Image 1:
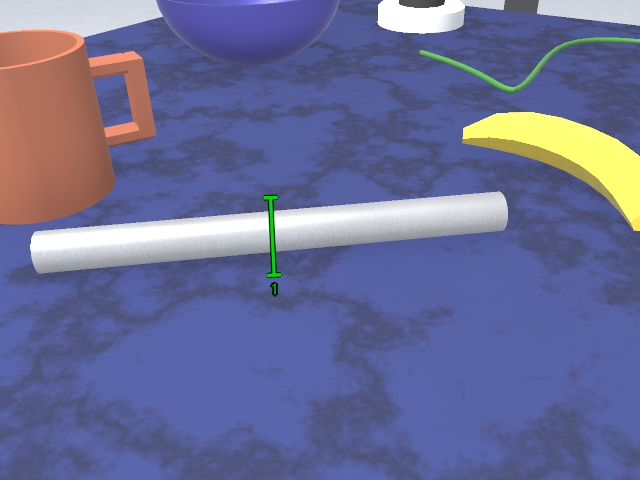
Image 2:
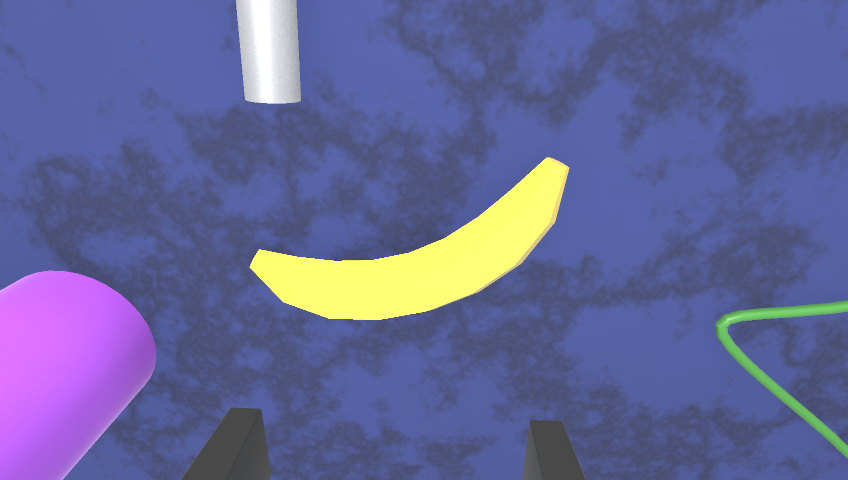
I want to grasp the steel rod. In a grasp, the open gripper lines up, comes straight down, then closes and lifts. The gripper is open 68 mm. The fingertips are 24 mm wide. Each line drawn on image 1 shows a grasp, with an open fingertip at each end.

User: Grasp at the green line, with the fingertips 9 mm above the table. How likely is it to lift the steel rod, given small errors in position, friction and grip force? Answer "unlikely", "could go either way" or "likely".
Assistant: likely
